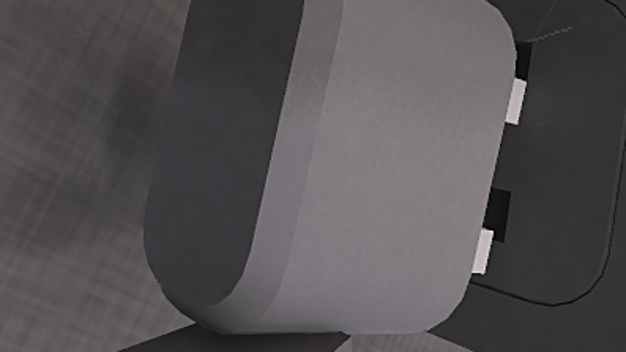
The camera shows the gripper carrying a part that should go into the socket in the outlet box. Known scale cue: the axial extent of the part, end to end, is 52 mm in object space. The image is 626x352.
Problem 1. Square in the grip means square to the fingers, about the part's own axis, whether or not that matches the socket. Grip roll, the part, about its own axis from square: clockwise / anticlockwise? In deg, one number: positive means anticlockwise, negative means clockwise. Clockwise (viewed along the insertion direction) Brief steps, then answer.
Across its tip, its midline runs from (474, 269) to (516, 81)
Square in the fingers, that would run from (488, 273) to (502, 80)
So it's rolled about 9° clockwise
Answer: -9

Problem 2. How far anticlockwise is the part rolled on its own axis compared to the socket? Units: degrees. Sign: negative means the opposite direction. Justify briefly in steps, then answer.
Across its tip, its midline runs from (474, 269) to (516, 81)
Matched to the socket, that would run from (476, 270) to (514, 80)
So it's rolled about 1° clockwise
Answer: -1

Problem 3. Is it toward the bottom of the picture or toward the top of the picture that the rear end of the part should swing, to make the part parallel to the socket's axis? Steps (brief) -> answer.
Tip at (495, 175)
50 mm back along its center line: (228, 120)
If it were straight, that would be at (233, 169)
The difference has a component of 48.9 px toward the top of the picture
At about 9.43 px/mm, that's 48.9 / 9.43 = 5.2 mm
Its rear end leans asin(5.2 / 50) = 6° that way, so its tip points toward the bottom of the picture
Answer: down

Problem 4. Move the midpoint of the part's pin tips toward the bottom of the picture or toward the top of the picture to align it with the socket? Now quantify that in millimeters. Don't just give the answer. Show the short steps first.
Tip at (495, 175), socket at (501, 140)
Gap along the axis ≈ 1.7 mm
Pushed straight in, it lands at (502, 175)
Its miss has a component of 35.1 px toward the bottom of the picture
Scale that way ≈ 6.76 px/mm
Offset = 35.1 / 6.76 = 5.2 mm
Answer: 5.2 mm up

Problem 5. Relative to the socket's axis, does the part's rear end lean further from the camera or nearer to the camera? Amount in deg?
2° further

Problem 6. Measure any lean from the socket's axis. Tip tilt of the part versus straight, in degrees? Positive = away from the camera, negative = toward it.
-2°

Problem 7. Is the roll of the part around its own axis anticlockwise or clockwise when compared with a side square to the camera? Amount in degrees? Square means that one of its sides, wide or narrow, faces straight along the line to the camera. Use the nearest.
1° clockwise
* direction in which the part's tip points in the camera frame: [0.78, 0.17, 0.61]
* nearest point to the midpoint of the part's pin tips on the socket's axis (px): (495, 140)
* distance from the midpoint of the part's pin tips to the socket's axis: 5.2 mm
